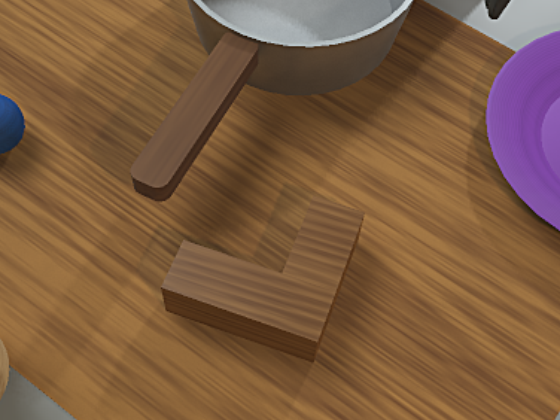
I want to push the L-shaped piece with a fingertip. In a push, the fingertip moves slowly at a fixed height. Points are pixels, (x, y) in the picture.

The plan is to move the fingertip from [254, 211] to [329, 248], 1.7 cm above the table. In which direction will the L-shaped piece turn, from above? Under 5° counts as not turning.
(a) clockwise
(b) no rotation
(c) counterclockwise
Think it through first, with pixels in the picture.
In the picture, it goes mostly right.
The center of mass is at [276, 283].
The push's line passes above the center of mass.
Pushing right, above the center of mass, turns it clockwise.
Answer: a
